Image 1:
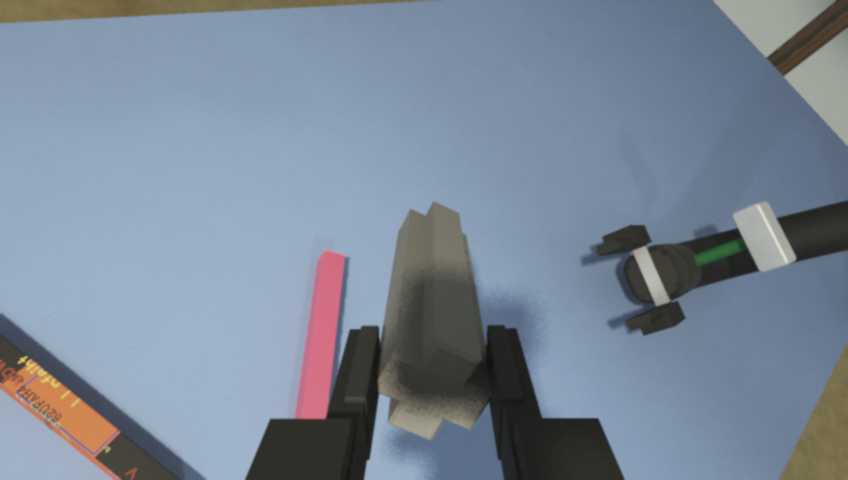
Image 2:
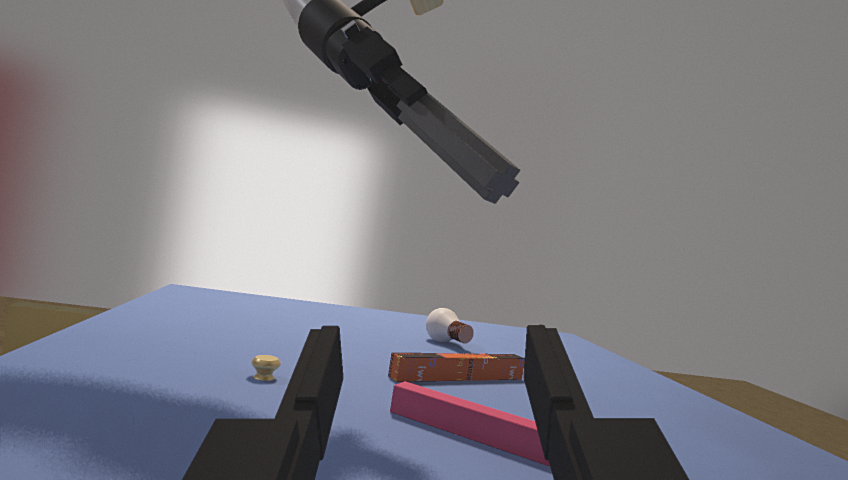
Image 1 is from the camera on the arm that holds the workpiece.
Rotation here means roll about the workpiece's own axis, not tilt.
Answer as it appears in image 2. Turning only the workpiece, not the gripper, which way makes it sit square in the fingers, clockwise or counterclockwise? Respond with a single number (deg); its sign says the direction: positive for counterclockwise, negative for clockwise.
-27
